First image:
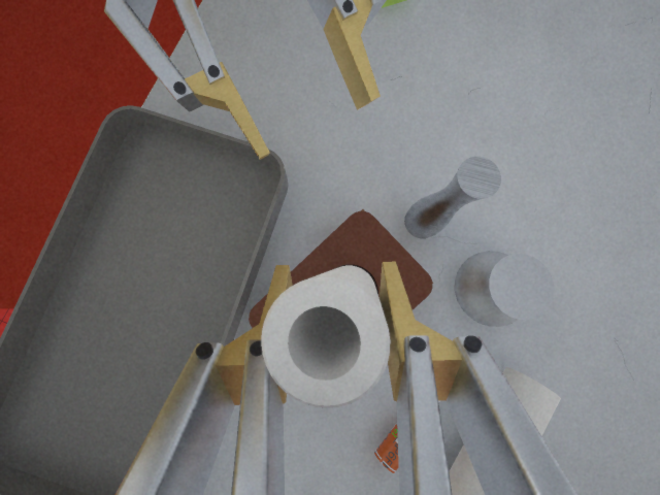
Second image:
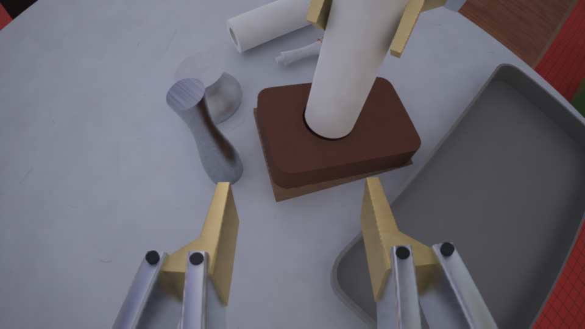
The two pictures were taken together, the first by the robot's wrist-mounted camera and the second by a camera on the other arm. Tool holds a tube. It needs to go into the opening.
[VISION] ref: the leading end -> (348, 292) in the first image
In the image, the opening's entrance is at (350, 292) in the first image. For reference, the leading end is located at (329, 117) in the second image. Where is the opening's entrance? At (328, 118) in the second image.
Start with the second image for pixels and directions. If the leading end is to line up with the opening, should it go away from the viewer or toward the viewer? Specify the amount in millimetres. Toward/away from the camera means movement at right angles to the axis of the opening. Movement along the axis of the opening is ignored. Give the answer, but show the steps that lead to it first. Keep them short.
Leading end at (329, 117), opening at (328, 118)
Gap along the axis ≈ 2.3 mm
Pushed straight in, it lands at (329, 119)
Its miss has a component of 0.1 px toward the viewer
Scale that way ≈ 1.18 px/mm
Offset = 0.1 / 1.18 = 0.1 mm
Final answer: away, 0.1 mm
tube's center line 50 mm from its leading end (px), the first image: (343, 304)
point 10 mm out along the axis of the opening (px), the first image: (349, 294)
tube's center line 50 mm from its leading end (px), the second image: (349, 61)
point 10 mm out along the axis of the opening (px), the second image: (331, 109)
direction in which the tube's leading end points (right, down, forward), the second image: [-0.12, 0.48, 0.87]
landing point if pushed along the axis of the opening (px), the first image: (349, 292)
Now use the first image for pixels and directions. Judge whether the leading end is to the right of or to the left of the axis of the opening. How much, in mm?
left, 0.7 mm
